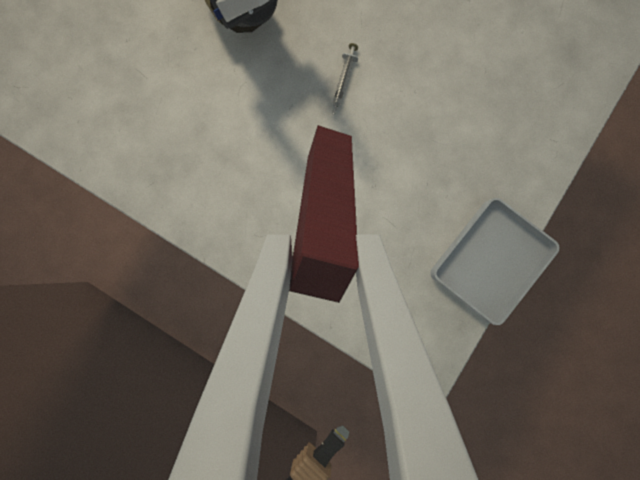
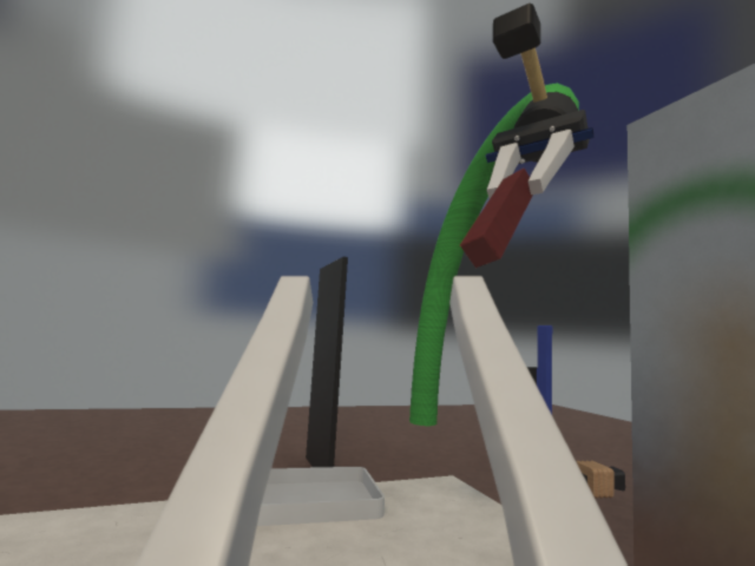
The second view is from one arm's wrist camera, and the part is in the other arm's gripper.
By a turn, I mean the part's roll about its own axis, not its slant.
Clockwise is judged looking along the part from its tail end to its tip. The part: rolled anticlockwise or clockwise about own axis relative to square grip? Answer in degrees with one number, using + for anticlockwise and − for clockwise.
-17
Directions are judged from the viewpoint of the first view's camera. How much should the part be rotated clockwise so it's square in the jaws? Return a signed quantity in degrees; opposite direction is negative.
-17
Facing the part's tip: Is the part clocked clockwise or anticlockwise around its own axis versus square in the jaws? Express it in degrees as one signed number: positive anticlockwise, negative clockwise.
17
